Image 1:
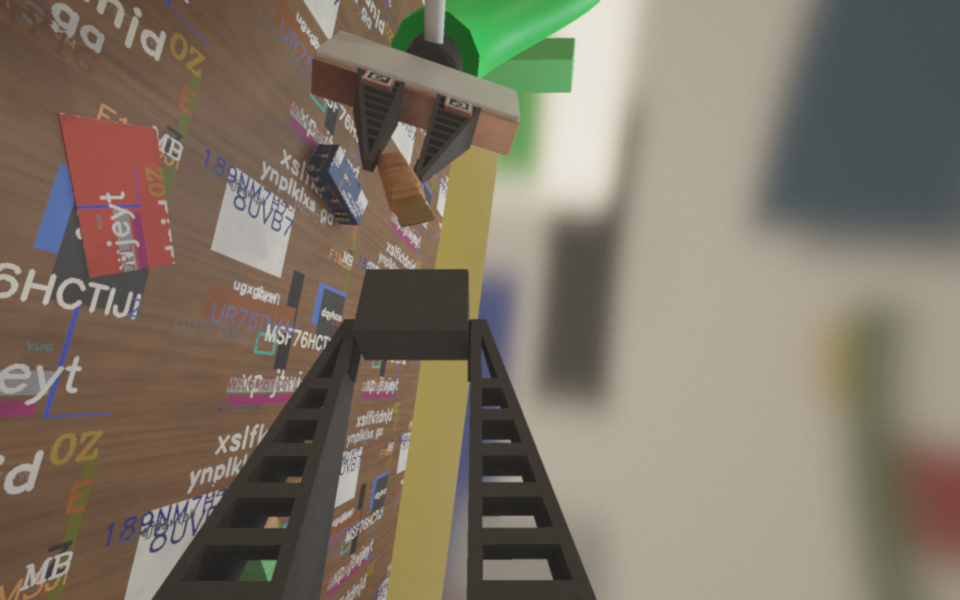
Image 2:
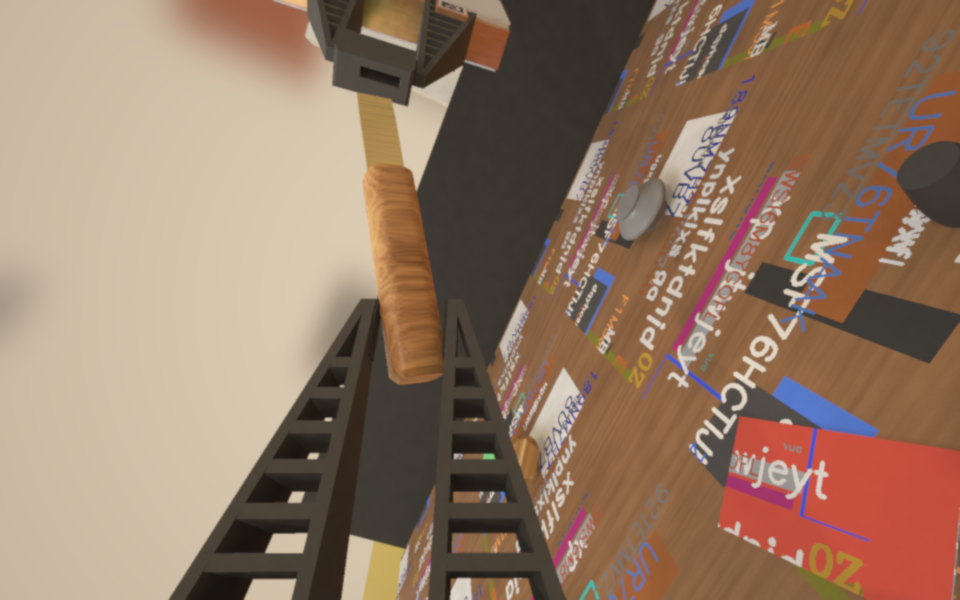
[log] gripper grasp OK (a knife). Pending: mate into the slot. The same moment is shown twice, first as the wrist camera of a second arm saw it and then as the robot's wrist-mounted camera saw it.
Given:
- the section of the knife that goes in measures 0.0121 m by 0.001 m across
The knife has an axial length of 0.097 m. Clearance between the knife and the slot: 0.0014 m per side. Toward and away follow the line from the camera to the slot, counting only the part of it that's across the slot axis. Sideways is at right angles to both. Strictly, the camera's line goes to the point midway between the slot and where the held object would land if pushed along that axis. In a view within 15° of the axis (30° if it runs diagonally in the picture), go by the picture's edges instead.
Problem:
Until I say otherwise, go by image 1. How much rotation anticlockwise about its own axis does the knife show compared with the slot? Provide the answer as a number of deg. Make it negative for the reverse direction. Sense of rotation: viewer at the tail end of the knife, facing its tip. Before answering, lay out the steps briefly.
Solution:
Across its tip, its midline runs from [400, 227] to [435, 219]
Matched to the slot, that would run from [400, 225] to [435, 221]
So it's rolled about 5° clockwise
So: -5
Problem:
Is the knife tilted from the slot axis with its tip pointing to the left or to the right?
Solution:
Right
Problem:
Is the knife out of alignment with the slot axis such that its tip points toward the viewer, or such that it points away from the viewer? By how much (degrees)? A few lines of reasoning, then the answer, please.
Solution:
Tip at [418, 223]
50 mm back along its center line: [401, 187]
If it were straight, that would be at [429, 141]
The difference has a component of 42.6 px away from the viewer
At about 2.06 px/mm, that's 42.6 / 2.06 = 20.7 mm
Its tail end leans asin(20.7 / 50) = 24° that way, so its tip points toward the viewer
So: Toward, 24°
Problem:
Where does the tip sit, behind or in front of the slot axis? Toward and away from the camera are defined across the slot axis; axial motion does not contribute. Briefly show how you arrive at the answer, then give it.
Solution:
Image 1: tip at [418, 223], slot at [411, 280]
Image 2: tip at [374, 96], slot at [380, 77]
Let g be the gap along the axis, d the offset away from image 1's camera, and s the offset to the right in image 1
s ≈ -0.3 mm
In image 1 it looks 19.0 mm out along the axis: 0.75 g - 0.66 d = 19.0
In image 2 it looks 6.3 mm out along the axis: 0.33 g + 0.89 d + 0.31 s = 6.3
Solving: g = 23.9 mm, d = -1.7 mm
So: In front
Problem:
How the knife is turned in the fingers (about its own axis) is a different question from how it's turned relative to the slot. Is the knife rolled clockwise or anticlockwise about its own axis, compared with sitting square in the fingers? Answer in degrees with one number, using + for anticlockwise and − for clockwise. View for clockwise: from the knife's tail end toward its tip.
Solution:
-25
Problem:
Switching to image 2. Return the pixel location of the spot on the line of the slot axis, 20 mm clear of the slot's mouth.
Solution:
[374, 97]
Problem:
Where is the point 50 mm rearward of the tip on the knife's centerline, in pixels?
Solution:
[395, 225]
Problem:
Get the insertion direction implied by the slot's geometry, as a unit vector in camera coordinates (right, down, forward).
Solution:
[-0.07, -0.71, 0.70]
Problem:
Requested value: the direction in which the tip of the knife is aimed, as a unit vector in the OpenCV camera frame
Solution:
[-0.20, -0.93, 0.31]
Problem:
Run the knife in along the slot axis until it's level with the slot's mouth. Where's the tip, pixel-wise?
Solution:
[380, 72]
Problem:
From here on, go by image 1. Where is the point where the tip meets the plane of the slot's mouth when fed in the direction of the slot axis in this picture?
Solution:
[410, 276]
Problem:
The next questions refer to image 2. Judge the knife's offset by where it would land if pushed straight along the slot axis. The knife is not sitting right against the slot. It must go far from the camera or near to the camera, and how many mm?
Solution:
Far from the camera, by 1.6 mm.
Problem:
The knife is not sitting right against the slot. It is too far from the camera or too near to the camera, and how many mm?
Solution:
Too near to the camera, by 1.6 mm.
